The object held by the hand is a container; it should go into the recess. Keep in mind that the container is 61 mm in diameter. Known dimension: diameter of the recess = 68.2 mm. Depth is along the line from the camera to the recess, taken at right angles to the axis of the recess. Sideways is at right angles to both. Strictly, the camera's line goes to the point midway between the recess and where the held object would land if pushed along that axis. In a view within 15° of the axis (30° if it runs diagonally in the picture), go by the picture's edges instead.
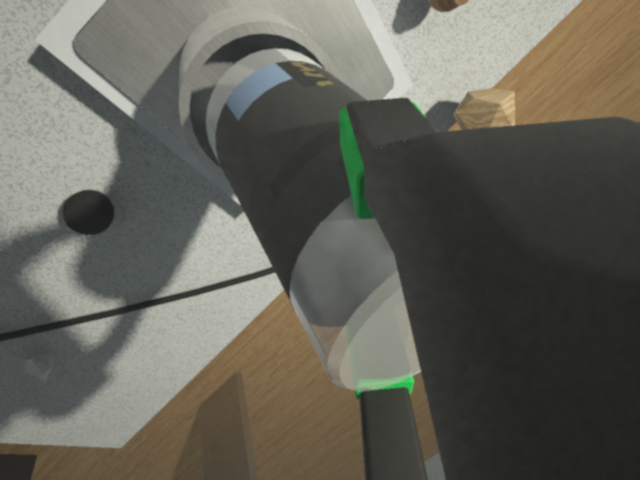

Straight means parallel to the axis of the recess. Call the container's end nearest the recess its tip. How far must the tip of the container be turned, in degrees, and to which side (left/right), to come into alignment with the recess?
6 degrees, right
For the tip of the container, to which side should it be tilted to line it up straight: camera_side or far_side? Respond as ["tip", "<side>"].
["tip", "far_side"]
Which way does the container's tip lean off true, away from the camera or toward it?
Toward
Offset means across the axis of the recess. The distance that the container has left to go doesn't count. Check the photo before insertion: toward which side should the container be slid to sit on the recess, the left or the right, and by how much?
The left, 2 mm
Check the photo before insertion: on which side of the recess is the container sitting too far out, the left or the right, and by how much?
The right, 2 mm
